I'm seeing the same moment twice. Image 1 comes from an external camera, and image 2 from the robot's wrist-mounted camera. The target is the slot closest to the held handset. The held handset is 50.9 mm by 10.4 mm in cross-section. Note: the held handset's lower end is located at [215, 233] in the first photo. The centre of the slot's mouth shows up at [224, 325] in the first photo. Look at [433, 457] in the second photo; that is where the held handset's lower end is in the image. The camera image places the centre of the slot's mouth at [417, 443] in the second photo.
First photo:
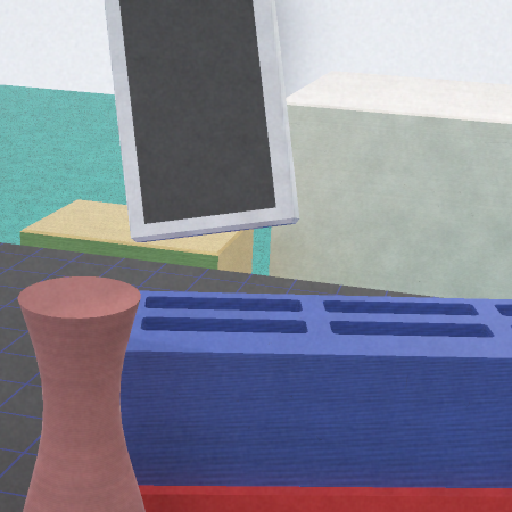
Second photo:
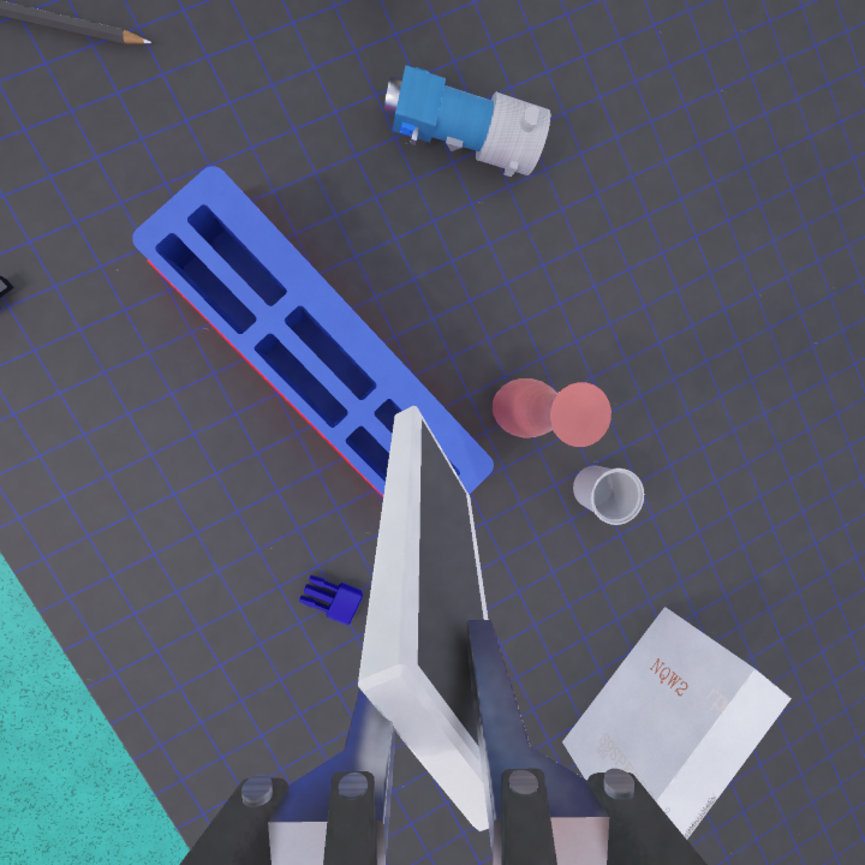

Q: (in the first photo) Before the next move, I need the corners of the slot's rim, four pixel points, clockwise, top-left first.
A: [142, 316], [305, 320], [308, 333], [140, 330]
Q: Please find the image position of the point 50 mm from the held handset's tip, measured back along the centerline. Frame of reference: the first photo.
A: [197, 68]
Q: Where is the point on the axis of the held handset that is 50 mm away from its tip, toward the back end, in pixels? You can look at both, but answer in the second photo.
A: [435, 522]
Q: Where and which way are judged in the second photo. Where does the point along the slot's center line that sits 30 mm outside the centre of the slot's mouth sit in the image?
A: [427, 451]
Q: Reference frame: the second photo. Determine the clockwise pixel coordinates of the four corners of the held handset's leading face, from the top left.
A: [398, 415], [414, 407], [466, 495], [451, 503]
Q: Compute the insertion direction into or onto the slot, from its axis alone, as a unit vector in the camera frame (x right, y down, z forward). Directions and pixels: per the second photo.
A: [-0.16, -0.07, 0.98]
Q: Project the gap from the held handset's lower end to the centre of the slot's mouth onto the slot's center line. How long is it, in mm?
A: 30 mm
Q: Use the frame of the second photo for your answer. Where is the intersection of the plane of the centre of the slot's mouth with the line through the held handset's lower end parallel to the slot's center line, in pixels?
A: [423, 448]
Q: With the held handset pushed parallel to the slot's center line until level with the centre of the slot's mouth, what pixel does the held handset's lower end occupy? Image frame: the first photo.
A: [212, 325]
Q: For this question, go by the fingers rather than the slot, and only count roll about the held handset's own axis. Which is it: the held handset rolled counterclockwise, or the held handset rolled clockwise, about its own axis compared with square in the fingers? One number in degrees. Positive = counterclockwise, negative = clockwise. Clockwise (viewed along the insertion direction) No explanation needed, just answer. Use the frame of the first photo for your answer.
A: 28
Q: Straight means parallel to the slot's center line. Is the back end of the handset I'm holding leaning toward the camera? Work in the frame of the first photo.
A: No.
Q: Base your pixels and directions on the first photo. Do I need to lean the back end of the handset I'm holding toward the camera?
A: Yes.
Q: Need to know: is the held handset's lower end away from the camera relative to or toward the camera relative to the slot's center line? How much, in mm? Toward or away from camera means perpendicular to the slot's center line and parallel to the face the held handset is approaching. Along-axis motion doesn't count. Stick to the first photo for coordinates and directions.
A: 0 mm
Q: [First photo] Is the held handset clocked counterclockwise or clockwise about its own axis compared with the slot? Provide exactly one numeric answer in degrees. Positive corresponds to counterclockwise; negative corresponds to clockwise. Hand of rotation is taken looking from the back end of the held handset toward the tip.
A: -13
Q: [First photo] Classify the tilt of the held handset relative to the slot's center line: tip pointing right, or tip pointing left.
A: Right
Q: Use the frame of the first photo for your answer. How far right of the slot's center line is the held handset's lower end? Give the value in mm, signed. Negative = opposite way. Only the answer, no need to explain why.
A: -4
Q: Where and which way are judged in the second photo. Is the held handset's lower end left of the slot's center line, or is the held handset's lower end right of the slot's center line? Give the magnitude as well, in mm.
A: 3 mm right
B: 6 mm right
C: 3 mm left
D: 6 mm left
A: A
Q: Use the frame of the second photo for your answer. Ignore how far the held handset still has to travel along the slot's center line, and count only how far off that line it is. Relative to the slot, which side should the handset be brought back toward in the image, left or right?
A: Left
